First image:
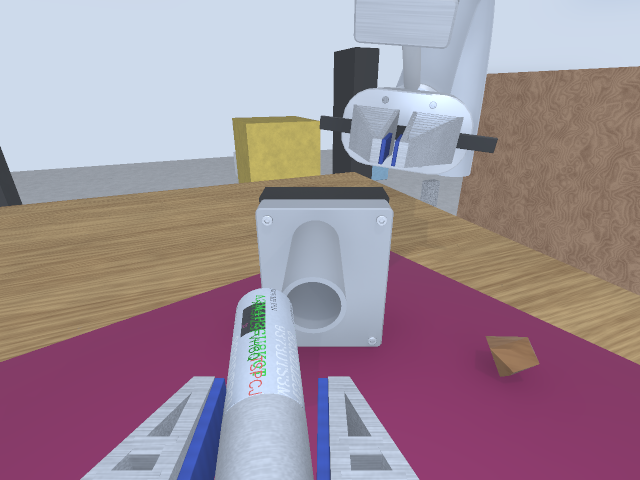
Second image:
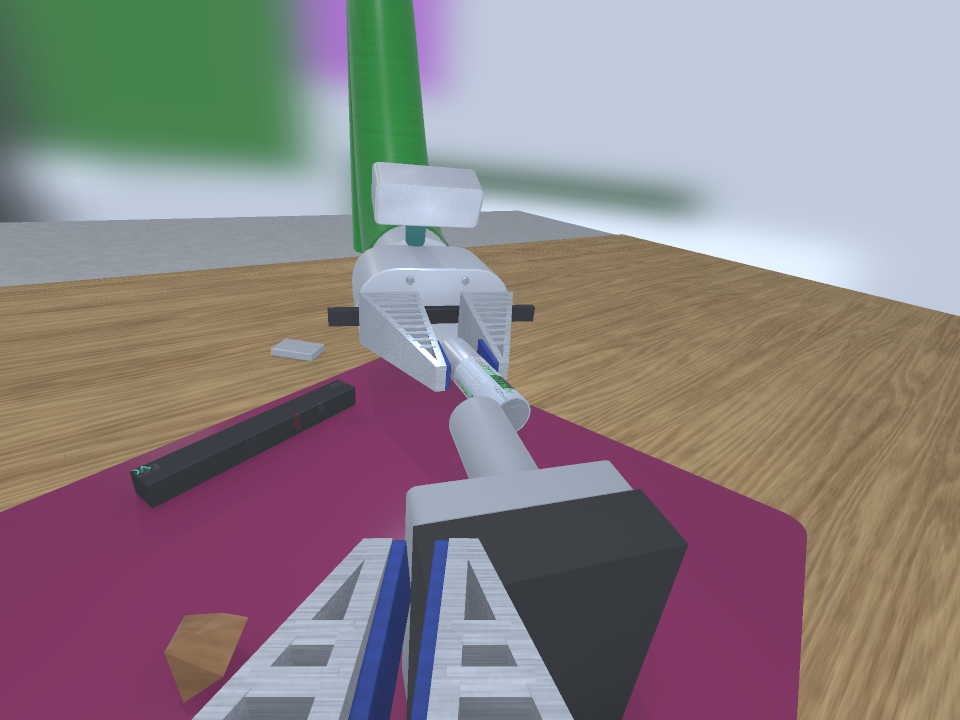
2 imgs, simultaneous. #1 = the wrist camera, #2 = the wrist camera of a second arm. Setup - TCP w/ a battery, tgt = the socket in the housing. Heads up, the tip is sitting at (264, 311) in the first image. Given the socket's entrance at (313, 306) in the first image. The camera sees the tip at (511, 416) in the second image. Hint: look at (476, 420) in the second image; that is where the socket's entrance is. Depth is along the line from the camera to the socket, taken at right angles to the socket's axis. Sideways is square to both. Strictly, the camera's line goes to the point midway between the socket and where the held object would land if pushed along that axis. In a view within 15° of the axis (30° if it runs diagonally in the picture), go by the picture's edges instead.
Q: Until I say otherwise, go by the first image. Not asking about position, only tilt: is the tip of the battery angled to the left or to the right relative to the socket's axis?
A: left

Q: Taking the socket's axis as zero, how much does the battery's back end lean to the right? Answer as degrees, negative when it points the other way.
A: 9

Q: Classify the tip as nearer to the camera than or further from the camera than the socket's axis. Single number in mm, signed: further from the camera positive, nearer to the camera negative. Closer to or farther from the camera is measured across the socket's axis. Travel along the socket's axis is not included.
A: 3.4

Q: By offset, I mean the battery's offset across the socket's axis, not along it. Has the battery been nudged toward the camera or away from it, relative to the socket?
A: Away from it

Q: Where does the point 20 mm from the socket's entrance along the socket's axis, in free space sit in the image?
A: (311, 348)

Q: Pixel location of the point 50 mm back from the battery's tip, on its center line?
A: (264, 465)

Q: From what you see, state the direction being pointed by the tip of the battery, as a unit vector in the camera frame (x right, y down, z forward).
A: [-0.15, -0.41, 0.90]

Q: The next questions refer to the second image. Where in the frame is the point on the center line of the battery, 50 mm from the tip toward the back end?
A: (463, 365)

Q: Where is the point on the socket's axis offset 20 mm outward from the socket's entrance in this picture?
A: (463, 395)

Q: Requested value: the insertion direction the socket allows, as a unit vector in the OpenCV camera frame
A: [0.30, 0.43, -0.85]

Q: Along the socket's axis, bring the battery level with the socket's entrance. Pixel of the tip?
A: (513, 418)

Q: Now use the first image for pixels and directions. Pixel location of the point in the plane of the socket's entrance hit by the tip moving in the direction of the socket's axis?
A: (265, 308)

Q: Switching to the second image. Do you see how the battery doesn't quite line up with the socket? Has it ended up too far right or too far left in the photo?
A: It's ended up too far right.

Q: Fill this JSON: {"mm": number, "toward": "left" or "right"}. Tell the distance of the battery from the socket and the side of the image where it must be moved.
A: {"mm": 13.3, "toward": "left"}
